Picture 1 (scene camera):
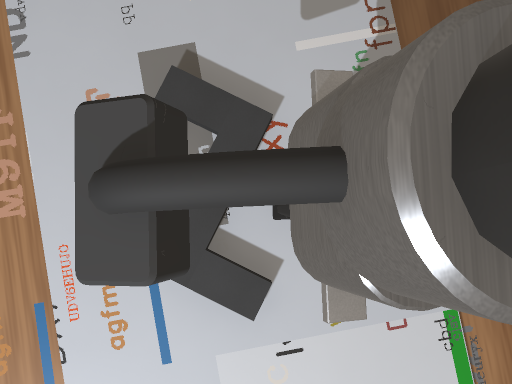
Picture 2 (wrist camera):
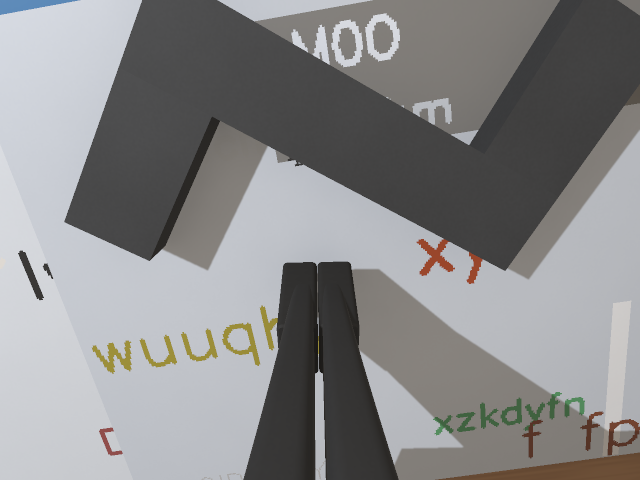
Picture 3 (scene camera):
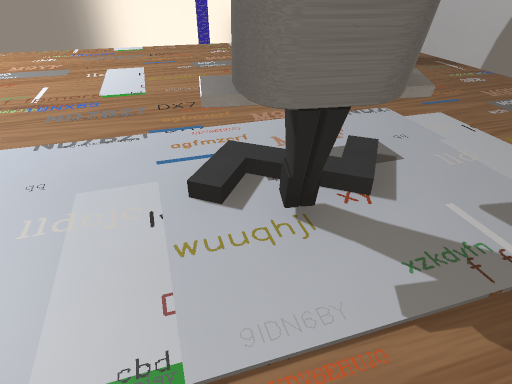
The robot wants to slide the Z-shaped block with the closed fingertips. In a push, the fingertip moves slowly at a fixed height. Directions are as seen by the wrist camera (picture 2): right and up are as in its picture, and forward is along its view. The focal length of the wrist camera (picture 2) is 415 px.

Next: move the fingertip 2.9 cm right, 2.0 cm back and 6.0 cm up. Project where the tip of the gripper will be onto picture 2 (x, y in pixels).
[435, 49]

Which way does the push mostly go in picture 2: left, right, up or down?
up

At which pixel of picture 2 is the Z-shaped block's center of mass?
[348, 133]

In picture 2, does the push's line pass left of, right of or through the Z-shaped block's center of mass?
Right of it

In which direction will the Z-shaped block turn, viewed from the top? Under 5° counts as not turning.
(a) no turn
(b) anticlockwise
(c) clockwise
b

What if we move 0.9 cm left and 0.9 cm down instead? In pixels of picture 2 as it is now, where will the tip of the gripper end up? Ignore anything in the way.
[287, 316]
